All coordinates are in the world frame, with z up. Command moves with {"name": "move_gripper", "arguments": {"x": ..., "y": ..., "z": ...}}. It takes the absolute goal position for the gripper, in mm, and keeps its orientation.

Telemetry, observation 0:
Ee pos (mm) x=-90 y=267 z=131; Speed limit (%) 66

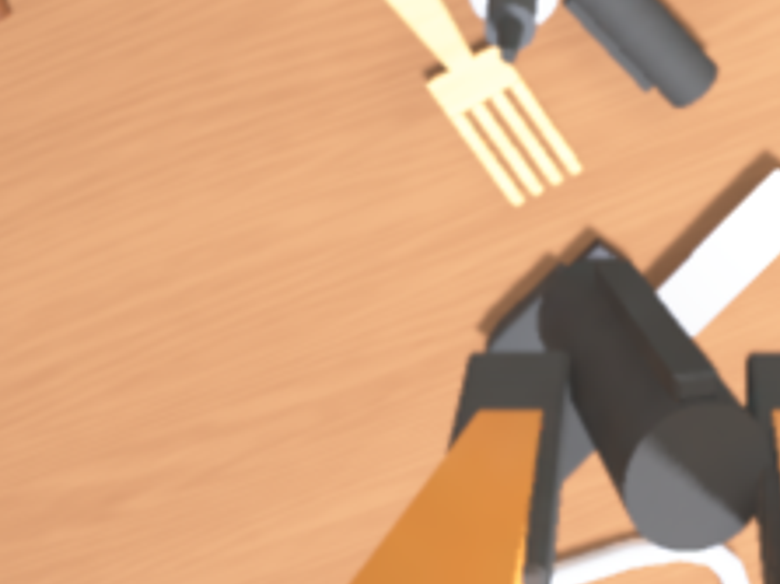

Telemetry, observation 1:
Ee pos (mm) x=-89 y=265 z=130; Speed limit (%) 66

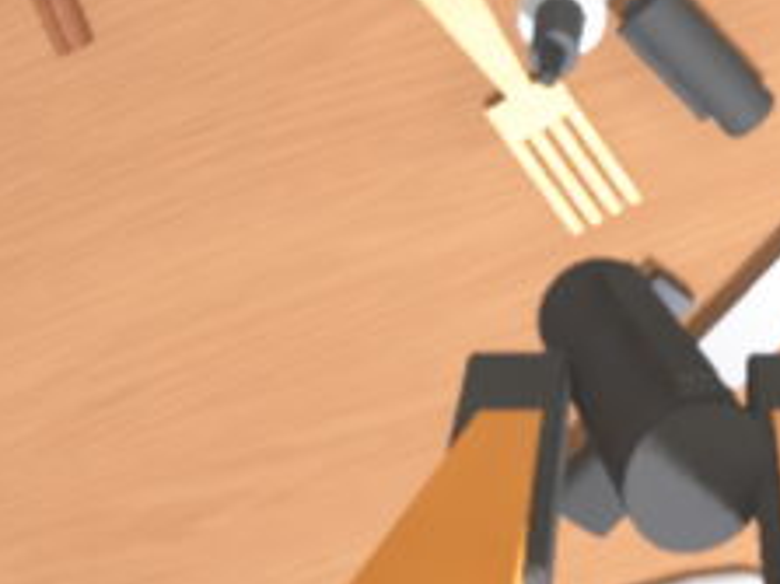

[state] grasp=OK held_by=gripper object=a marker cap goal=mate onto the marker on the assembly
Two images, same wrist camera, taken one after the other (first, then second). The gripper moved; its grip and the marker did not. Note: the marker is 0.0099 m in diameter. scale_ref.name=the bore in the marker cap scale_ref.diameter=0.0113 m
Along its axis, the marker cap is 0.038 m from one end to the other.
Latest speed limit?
66%
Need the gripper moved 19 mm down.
{"name": "move_gripper", "arguments": {"x": -89, "y": 265, "z": 111}}
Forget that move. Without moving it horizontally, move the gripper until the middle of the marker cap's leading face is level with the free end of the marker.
{"name": "move_gripper", "arguments": {"x": -89, "y": 265, "z": 67}}
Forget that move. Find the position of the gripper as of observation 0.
x=-90 y=267 z=131
